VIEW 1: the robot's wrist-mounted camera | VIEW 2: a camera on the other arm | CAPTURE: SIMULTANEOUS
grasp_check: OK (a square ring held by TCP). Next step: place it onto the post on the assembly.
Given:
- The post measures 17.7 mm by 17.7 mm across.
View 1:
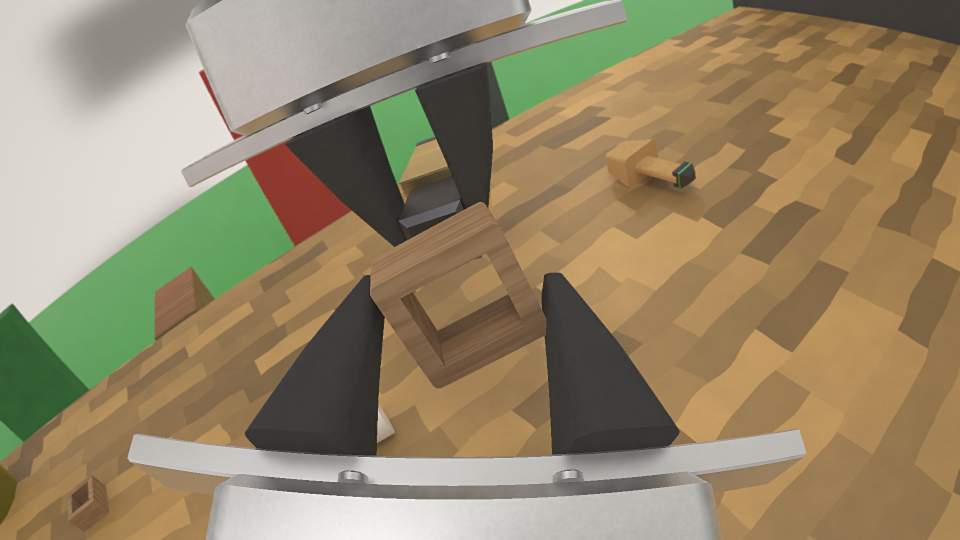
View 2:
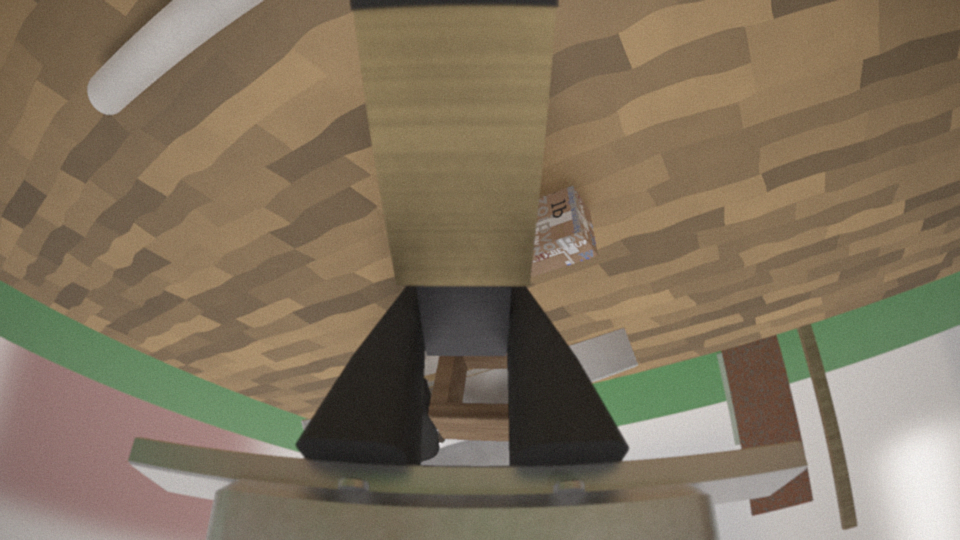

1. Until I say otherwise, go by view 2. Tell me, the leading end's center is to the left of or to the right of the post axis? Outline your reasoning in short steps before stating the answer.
Leading end at (486, 371), post at (467, 328)
Gap along the axis ≈ 22.1 mm
Pushed straight on, it lands at (486, 324)
Its miss has a component of 19.9 px to the right
Scale that way ≈ 4.24 px/mm
Offset = 19.9 / 4.24 = 4.7 mm
So: right
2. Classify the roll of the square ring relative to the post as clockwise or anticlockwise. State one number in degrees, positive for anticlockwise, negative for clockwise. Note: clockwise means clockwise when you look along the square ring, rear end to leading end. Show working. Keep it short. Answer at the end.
Across its leading end, its midline runs from (435, 371) to (538, 371)
Matched to the post, that would run from (435, 376) to (538, 366)
So it's rolled about 7° anticlockwise
So: 7
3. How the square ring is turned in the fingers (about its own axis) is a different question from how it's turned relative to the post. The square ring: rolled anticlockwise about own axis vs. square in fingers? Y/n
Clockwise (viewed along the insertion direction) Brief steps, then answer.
Across its leading end, its midline runs from (435, 371) to (538, 371)
Square in the fingers, that would run from (437, 390) to (534, 352)
So it's rolled about 26° anticlockwise
So: yes
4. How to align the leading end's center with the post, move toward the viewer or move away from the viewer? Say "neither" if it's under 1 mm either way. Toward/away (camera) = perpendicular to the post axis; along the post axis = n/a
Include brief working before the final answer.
View 2: leading end at (486, 371), post at (467, 328)
View 1: leading end at (454, 281), post at (440, 242)
Let g be the gap along the axis, d the offset away from view 2's camera, and s the offset to the right in view 2
s ≈ 4.7 mm
In view 2 it looks 11.9 mm out along the axis: 0.58 g - 0.81 d + 0.03 s = 11.9
In view 1 it looks 8.2 mm out along the axis: 0.42 g + 0.79 d - 0.44 s = 8.2
Solving: g = 22.1 mm, d = 1.3 mm
So: toward
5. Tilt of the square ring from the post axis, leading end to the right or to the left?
left
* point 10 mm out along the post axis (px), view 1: (437, 258)
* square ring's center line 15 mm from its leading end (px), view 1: (464, 312)
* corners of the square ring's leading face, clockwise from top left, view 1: (368, 260), (483, 199), (533, 299), (430, 353)
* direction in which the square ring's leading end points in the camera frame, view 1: [-0.18, -0.41, 0.90]
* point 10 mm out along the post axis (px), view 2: (467, 351)
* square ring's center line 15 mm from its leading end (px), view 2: (494, 396)
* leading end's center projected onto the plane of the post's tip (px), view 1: (458, 241)
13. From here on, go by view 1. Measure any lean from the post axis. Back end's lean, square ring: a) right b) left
a
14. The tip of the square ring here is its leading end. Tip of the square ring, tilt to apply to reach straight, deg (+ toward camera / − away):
4°
